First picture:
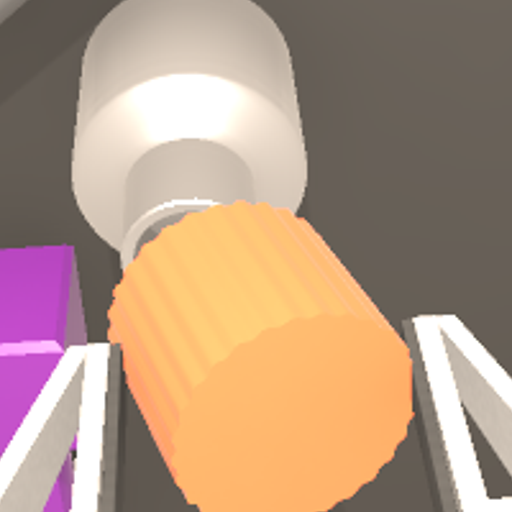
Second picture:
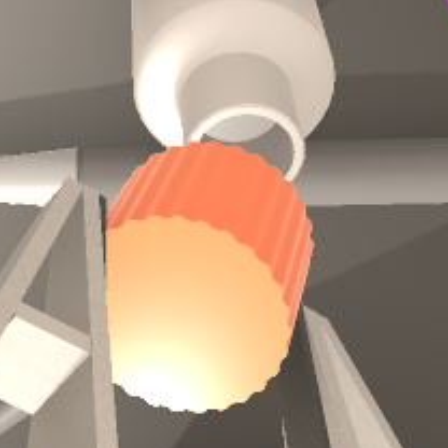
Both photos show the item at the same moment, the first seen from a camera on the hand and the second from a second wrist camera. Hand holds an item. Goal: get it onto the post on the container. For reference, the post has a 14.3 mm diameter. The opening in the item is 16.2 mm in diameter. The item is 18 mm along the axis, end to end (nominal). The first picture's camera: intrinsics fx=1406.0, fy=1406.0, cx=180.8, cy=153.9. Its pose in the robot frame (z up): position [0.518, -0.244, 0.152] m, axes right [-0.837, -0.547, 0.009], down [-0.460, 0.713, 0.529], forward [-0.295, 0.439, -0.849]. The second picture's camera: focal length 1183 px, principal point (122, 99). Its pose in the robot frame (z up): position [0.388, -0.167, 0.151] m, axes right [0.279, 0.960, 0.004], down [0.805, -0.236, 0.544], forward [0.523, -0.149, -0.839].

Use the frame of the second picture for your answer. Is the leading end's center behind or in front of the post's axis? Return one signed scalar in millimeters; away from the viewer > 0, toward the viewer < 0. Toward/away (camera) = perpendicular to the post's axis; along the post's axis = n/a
0.7
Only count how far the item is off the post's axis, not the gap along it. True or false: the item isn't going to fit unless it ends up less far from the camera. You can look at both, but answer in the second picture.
True
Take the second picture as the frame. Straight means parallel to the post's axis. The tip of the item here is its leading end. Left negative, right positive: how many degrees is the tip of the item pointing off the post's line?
14°
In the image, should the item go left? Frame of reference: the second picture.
No
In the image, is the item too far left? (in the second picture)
Yes
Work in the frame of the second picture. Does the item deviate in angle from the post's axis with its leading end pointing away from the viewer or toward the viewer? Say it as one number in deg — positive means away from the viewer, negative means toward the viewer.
13
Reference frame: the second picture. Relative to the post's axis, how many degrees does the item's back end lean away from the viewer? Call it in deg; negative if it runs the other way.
-13
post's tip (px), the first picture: (191, 259)
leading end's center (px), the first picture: (221, 304)
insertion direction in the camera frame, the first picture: [-0.01, -0.53, 0.85]
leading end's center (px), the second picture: (212, 232)
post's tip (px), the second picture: (244, 155)
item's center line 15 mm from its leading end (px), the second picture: (183, 303)
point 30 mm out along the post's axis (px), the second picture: (273, 337)
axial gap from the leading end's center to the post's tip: 12.4 mm
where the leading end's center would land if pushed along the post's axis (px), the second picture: (205, 165)
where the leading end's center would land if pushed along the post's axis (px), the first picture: (217, 226)
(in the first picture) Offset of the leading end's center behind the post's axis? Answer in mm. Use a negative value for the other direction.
-3.9
